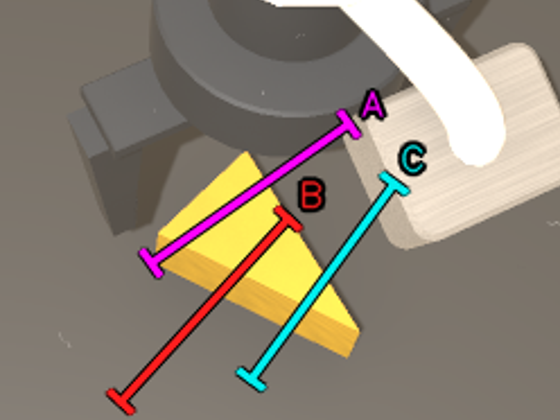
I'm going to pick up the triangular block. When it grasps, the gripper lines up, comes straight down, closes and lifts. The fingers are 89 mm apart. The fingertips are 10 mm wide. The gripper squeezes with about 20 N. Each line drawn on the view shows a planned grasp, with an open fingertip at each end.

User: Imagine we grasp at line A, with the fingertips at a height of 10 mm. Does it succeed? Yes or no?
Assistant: Yes
